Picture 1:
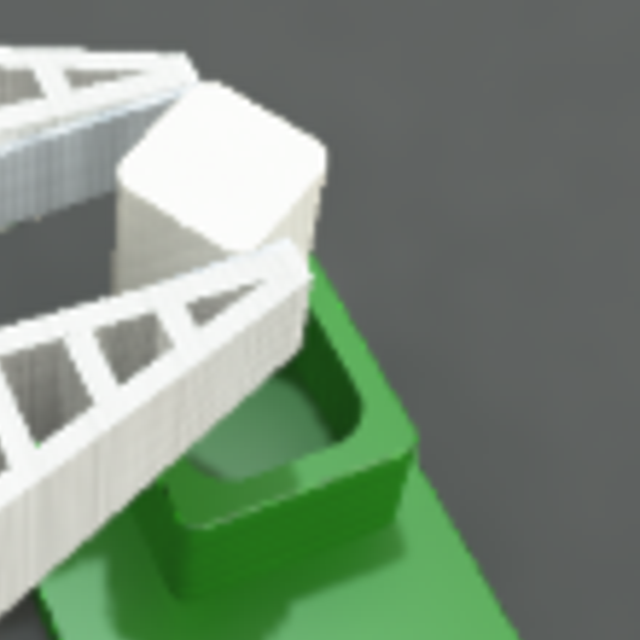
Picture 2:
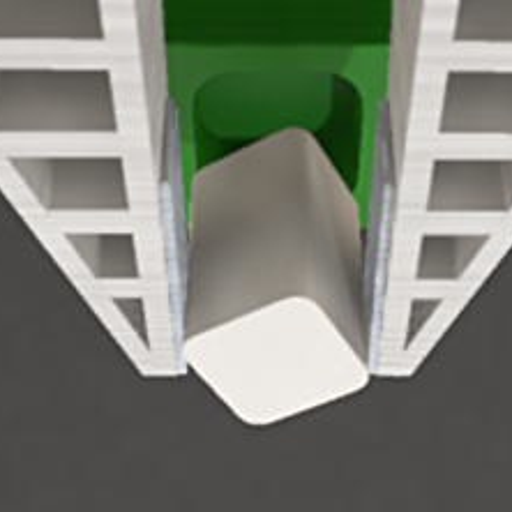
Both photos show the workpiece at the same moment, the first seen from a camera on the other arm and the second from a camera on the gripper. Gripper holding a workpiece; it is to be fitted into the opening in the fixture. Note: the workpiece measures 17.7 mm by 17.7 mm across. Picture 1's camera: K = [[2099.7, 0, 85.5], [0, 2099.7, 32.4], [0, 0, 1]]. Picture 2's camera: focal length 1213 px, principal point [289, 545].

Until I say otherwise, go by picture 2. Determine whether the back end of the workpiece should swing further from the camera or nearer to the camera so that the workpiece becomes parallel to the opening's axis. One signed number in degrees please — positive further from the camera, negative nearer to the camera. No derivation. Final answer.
0
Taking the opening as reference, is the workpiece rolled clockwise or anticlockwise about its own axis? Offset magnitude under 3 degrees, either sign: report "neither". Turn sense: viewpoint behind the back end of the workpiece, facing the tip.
anticlockwise
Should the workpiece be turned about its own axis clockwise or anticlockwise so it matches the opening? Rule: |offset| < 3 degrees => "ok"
clockwise
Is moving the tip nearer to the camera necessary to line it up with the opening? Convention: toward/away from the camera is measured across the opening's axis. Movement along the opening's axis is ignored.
no
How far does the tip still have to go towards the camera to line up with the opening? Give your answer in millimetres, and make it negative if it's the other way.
-8.0
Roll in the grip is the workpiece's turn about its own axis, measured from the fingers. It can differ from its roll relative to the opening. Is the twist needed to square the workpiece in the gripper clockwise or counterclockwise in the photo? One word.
clockwise
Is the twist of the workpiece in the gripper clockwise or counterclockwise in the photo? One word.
counterclockwise
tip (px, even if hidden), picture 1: [205, 313]
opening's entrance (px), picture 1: [250, 381]
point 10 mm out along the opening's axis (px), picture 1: [256, 339]
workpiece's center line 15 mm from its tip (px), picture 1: [214, 240]
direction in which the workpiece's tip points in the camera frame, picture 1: [-0.02, 0.65, 0.76]
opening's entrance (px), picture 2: [277, 144]
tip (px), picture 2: [276, 197]
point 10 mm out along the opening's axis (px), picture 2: [278, 190]
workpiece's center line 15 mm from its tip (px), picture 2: [276, 278]
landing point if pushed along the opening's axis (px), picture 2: [275, 97]
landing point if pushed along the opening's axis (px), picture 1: [194, 403]
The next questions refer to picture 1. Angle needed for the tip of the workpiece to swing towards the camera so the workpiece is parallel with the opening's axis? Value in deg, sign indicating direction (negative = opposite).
0
